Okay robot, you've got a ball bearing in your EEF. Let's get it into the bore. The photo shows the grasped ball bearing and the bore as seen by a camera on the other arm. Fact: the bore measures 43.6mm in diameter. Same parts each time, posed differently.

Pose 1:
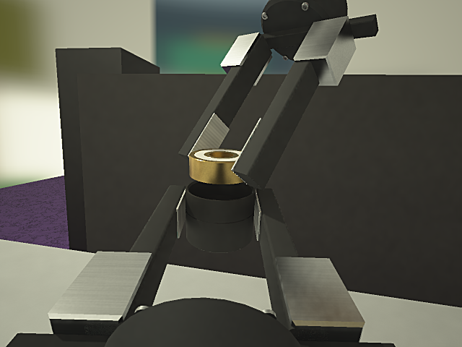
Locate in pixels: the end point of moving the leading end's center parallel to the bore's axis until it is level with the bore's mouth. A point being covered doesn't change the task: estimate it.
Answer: [220, 187]

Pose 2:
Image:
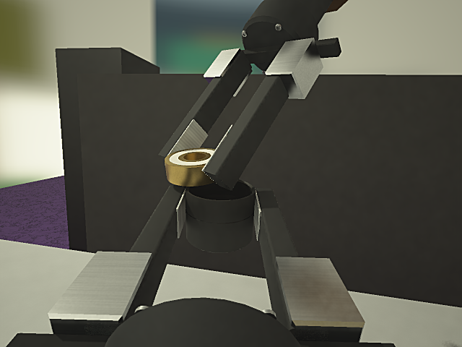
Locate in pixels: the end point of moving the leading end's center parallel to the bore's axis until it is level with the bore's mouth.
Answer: [196, 180]

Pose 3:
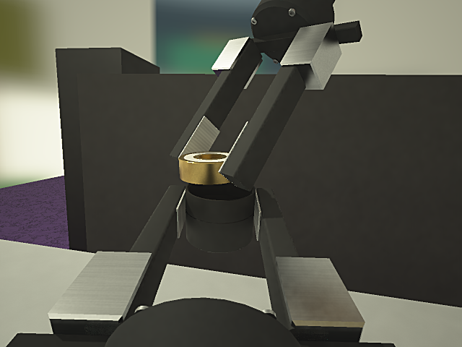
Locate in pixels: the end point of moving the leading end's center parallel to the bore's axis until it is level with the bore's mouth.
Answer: [210, 185]

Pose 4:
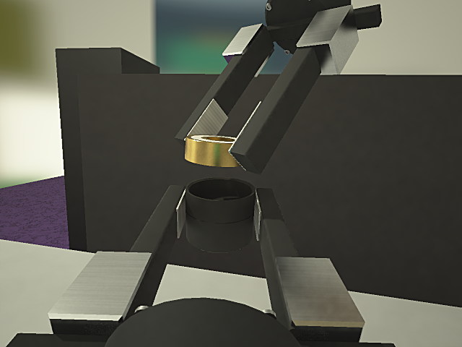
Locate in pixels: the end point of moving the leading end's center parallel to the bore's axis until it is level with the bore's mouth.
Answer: [216, 188]
